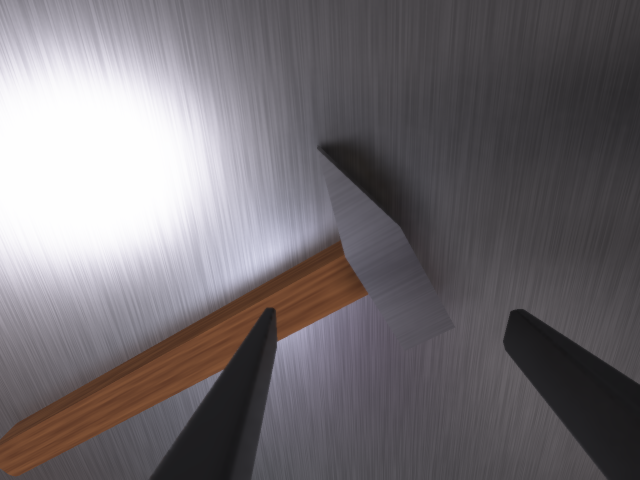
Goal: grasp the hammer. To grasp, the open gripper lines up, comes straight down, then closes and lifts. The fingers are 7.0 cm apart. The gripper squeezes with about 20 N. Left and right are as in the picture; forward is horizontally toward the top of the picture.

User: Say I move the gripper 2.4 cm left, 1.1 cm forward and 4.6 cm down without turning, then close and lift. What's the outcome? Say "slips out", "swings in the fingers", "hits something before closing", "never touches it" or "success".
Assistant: hits something before closing
